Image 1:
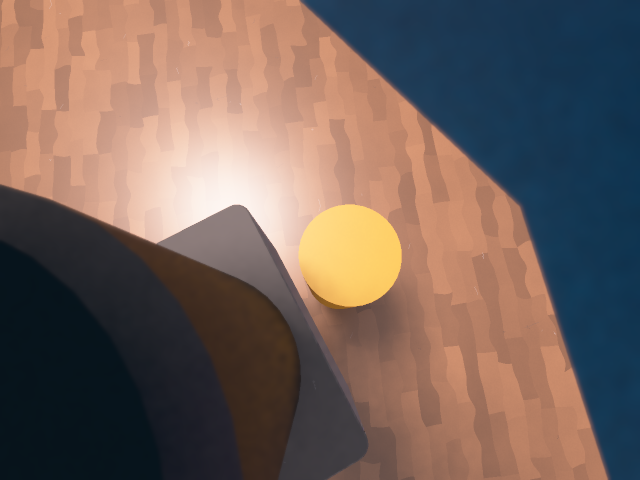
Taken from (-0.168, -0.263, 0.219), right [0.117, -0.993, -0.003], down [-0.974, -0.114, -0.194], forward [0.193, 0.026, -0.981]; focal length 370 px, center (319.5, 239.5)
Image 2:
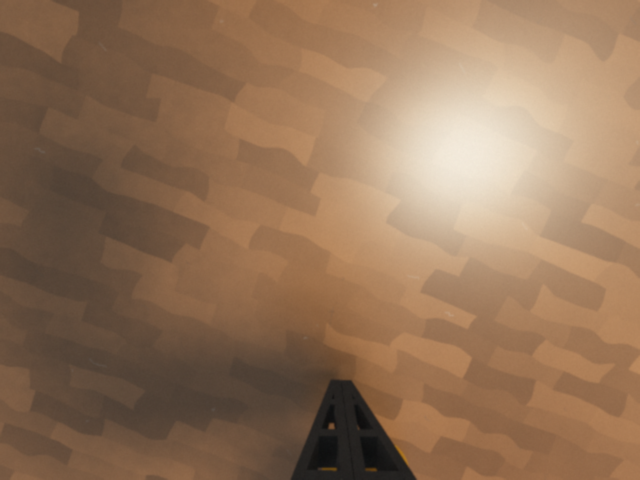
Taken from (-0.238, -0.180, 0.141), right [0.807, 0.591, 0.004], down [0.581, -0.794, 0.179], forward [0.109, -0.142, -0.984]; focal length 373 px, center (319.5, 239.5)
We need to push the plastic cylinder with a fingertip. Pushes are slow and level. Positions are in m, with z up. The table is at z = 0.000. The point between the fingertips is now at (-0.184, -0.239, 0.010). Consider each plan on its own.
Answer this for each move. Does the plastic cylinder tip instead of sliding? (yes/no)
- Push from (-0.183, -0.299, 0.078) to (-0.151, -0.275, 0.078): yes
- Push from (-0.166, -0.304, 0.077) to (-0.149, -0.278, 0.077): yes
